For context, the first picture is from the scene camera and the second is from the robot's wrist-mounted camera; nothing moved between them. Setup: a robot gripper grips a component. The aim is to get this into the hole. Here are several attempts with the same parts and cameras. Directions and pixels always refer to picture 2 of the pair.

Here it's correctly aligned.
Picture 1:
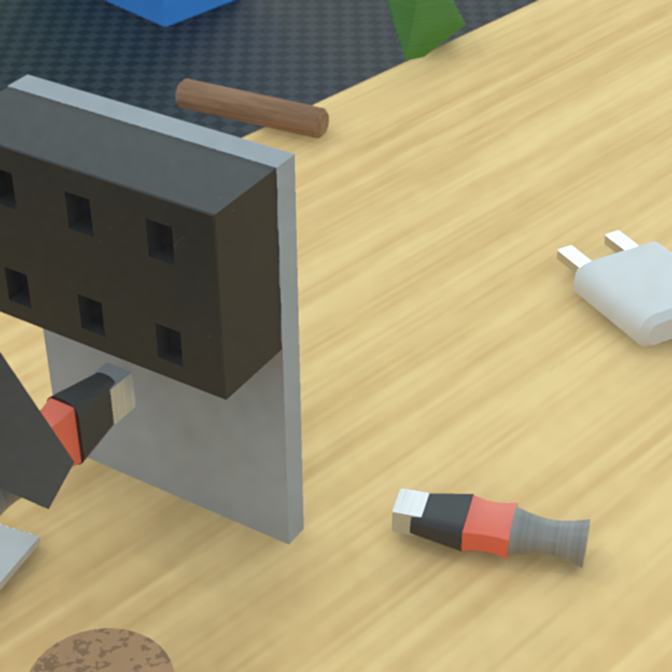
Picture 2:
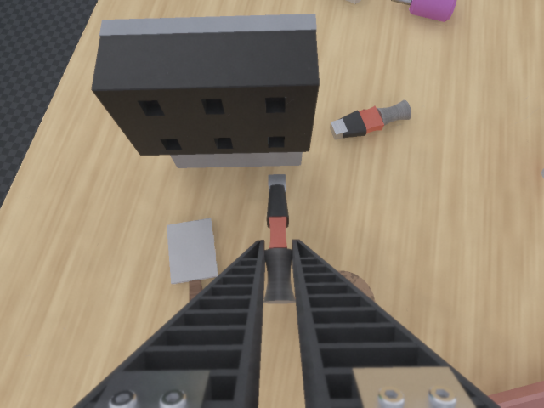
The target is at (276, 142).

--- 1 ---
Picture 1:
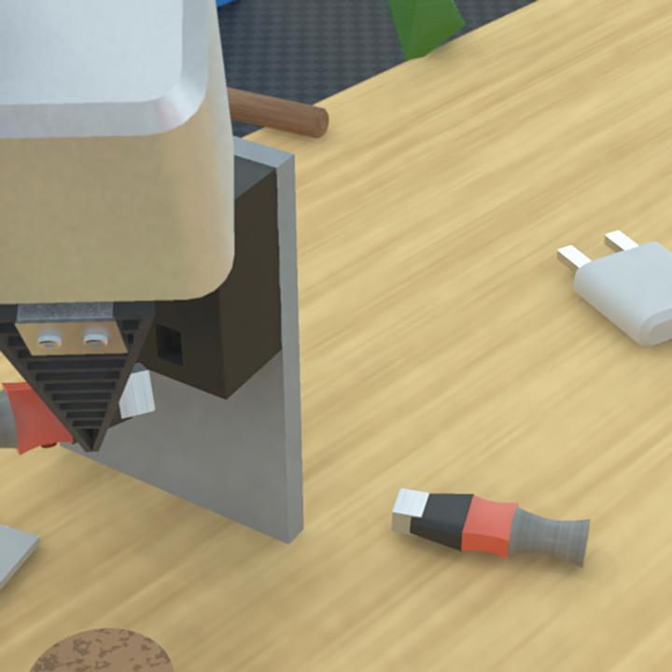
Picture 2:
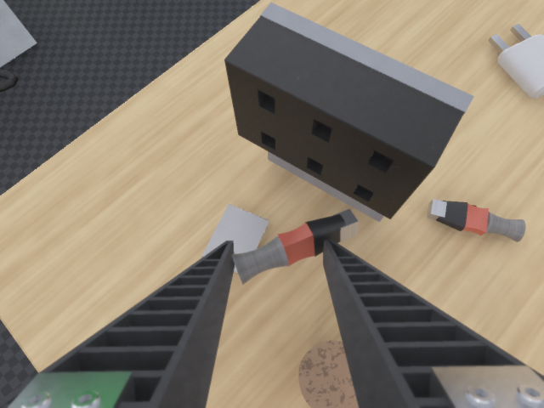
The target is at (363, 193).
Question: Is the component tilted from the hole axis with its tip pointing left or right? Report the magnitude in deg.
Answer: Right, 35°

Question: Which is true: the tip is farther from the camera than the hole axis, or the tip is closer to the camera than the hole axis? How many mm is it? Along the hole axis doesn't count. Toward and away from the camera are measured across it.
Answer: Farther, 3.7 mm

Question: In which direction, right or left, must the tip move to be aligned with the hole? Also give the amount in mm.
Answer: Left, 2.9 mm

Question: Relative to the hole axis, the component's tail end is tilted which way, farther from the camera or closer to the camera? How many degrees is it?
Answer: Closer, 1°

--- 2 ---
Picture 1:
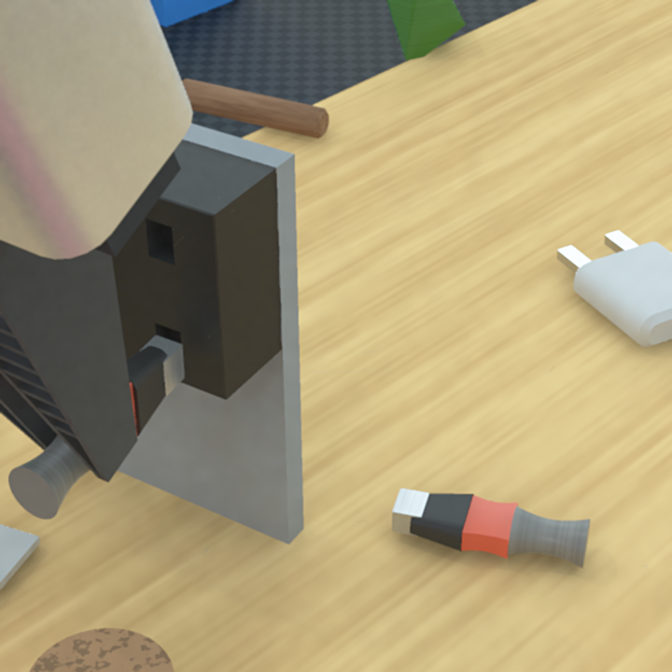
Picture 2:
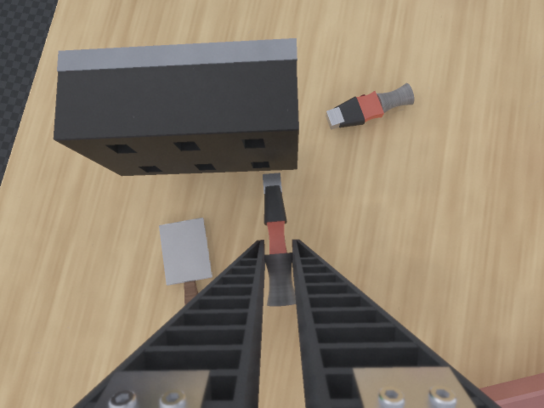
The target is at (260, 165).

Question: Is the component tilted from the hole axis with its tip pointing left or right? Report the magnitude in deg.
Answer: Left, 3°

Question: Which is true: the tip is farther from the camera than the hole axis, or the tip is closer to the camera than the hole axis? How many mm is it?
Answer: Closer, 2.3 mm

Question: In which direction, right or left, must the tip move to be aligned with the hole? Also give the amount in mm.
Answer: Left, 4.9 mm

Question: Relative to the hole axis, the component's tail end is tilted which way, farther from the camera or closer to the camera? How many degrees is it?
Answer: Farther, 2°

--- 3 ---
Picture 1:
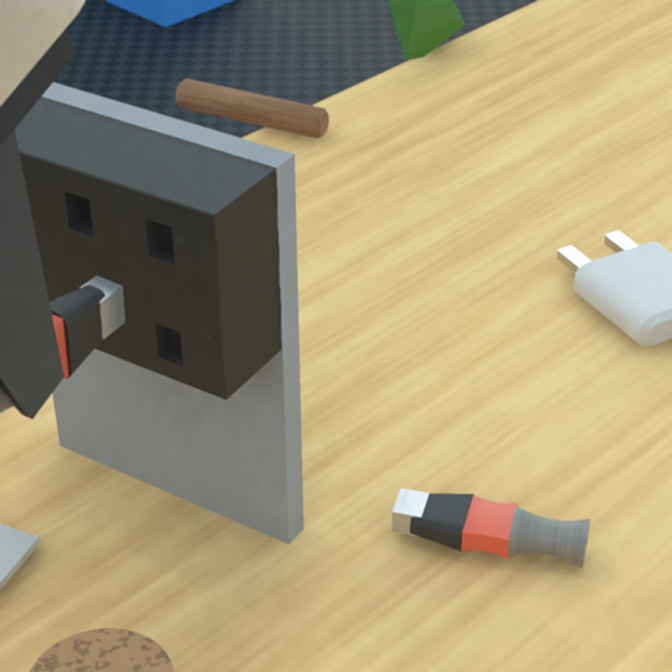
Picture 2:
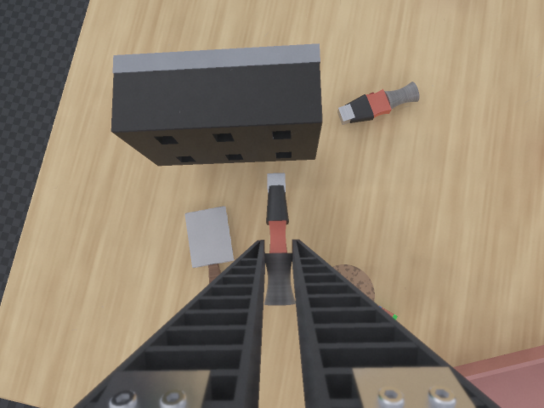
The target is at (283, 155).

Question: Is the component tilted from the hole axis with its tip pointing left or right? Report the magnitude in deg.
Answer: 0°

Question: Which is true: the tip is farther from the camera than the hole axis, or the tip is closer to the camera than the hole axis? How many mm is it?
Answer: Closer, 22.6 mm

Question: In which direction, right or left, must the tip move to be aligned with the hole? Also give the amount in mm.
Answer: Right, 4.0 mm

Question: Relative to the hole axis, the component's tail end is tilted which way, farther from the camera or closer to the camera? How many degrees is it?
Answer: 0°

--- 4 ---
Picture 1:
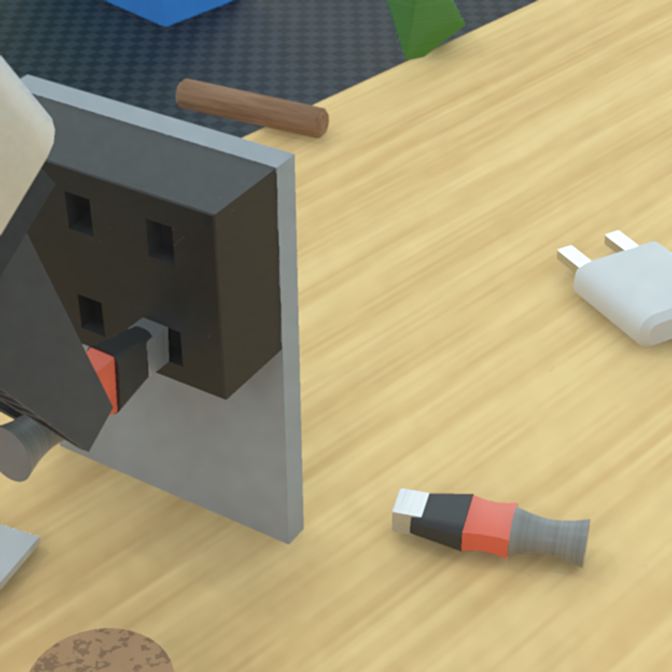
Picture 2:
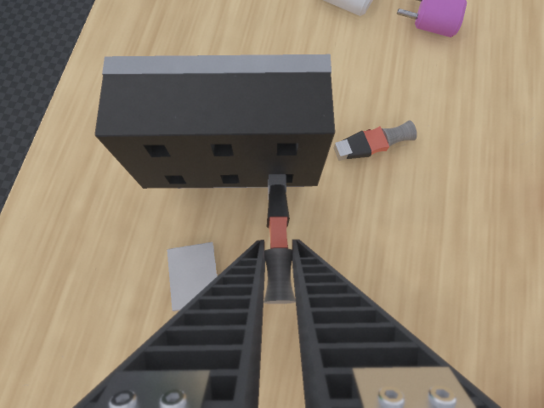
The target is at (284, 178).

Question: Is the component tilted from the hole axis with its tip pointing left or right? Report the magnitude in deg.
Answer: 0°

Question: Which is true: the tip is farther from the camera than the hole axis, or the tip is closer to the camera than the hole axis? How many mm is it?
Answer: Closer, 0.8 mm

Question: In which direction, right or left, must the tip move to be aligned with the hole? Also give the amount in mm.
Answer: Right, 3.7 mm

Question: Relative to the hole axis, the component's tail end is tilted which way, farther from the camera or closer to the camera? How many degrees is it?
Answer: Closer, 2°
